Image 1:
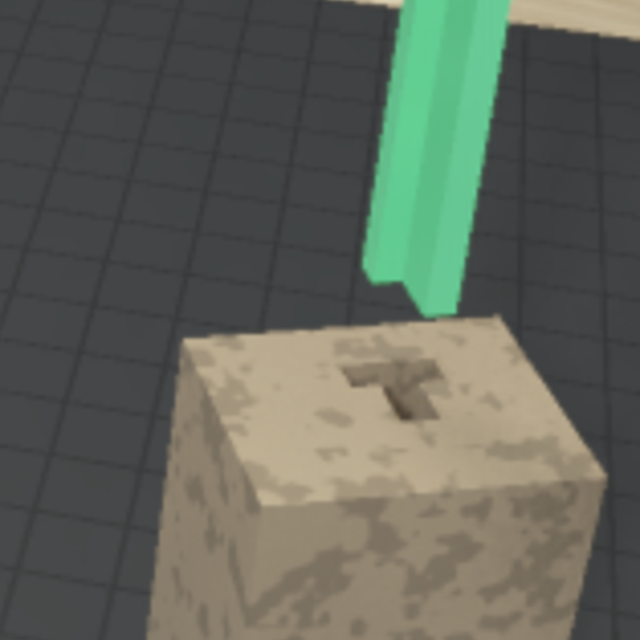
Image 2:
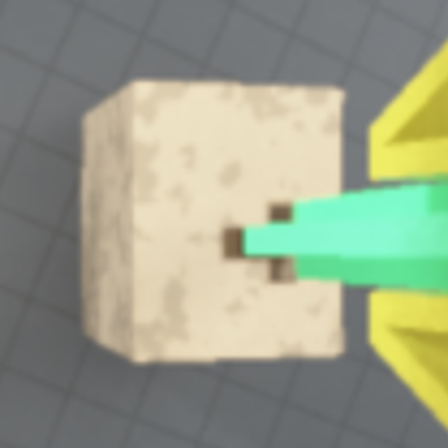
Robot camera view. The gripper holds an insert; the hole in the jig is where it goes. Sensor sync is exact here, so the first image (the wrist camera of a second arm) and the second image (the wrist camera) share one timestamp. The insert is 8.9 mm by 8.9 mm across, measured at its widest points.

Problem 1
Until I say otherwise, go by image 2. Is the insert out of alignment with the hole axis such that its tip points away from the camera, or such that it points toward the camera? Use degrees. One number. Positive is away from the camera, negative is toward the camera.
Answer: 0
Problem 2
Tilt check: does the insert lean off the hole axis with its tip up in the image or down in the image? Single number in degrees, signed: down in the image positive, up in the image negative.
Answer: 0
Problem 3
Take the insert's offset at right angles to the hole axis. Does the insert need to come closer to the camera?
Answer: No.
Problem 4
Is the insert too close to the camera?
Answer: Yes.
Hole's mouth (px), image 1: (404, 386)
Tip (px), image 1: (422, 292)
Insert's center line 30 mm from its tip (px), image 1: (469, 11)
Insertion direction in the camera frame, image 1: [-0.03, 0.86, 0.51]
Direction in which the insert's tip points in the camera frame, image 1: [-0.03, 0.86, 0.51]
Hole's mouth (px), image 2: (261, 244)
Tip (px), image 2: (281, 240)
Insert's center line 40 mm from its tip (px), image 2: (427, 236)
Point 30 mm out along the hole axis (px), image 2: (346, 245)
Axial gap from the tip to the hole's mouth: 12 mm
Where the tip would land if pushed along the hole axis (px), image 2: (252, 240)
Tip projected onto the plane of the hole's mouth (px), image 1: (404, 394)
